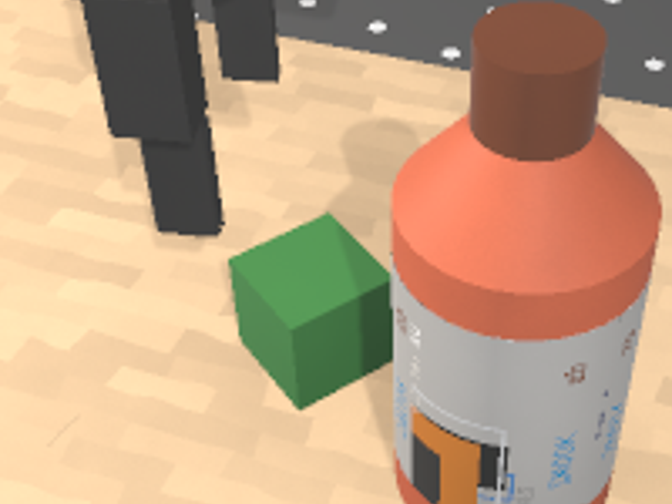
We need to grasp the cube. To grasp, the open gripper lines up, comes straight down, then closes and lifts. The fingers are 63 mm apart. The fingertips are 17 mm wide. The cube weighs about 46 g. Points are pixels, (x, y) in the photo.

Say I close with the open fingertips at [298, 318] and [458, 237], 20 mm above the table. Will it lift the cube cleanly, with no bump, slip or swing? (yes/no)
no
